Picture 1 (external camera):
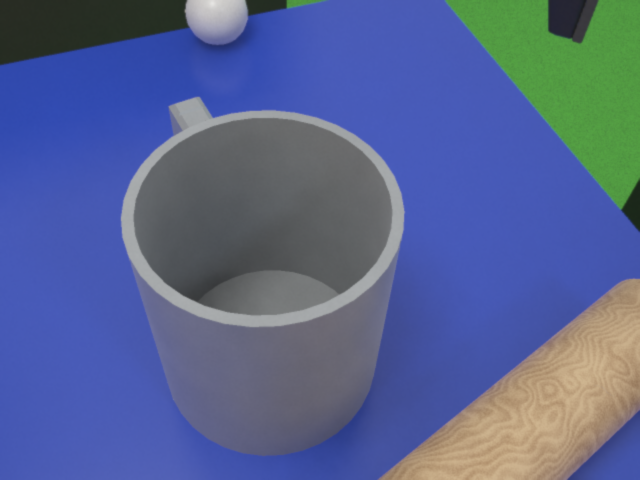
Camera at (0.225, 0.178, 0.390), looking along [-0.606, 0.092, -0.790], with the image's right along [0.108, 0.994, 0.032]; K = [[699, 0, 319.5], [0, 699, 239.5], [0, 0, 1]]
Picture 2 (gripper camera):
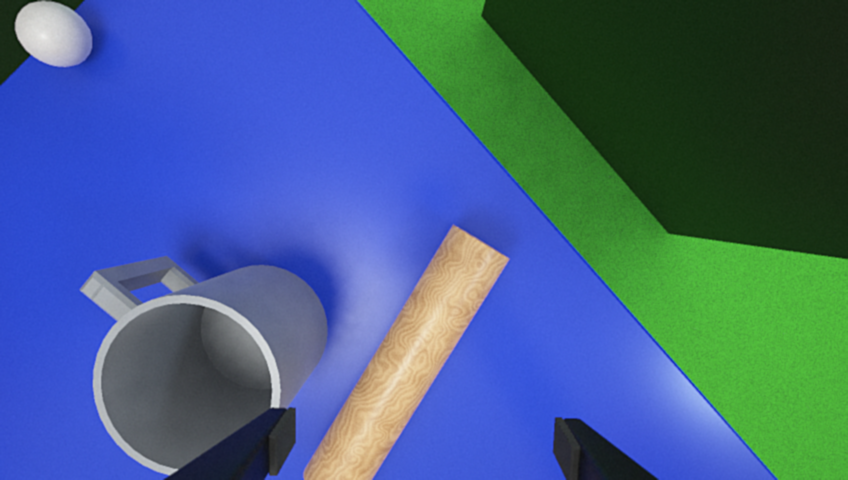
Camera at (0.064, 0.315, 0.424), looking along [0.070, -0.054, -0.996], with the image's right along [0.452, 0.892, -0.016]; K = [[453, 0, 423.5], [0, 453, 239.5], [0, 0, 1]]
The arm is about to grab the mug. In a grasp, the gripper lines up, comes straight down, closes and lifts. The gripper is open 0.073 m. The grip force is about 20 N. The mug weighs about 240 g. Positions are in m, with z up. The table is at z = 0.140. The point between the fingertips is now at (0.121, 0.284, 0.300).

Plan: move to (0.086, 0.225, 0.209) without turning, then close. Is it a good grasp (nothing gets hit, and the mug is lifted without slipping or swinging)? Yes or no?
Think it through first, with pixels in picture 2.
Open fingertips: (210, 320) and (360, 325)
Their height above the table: 0.069 m
Way in: clear.
The fingers overlap it by 0.023 m from their tips.
Width at the pads: 0.010 m
Once gripped, the pads press on it head-on.
Weight: about 240 g
Center of mass: (229, 342), 0.041 m horizontally from the middle of where it's gripped
The pads can hold that.
Answer: Yes

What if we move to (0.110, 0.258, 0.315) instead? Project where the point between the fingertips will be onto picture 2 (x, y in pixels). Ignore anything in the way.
(310, 464)

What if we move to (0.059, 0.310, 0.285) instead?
(408, 190)

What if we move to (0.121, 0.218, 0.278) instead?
(254, 478)

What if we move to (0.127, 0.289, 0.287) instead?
(448, 418)

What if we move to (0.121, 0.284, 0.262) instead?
(425, 377)

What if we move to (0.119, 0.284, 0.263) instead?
(423, 373)
